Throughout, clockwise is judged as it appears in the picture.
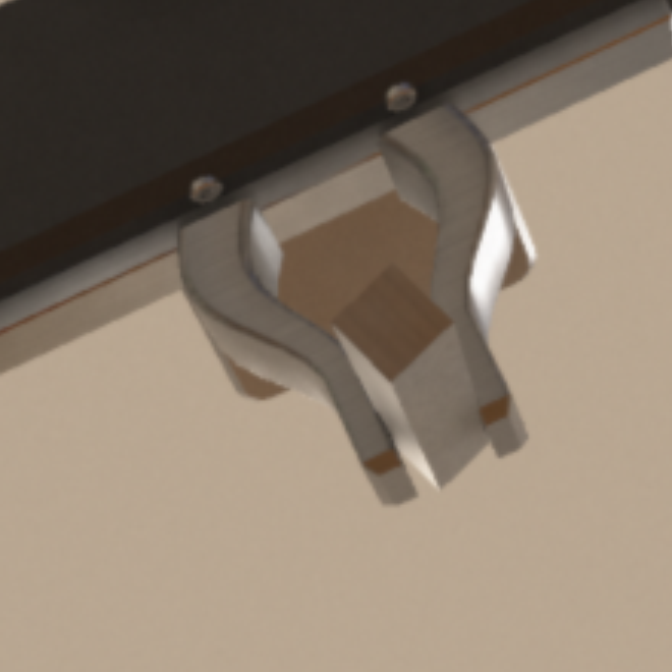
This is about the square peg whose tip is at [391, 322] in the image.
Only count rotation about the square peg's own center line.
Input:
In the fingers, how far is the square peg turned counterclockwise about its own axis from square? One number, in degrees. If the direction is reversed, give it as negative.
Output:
+20

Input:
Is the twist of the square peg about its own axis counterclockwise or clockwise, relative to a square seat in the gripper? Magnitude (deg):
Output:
counterclockwise, 20 degrees
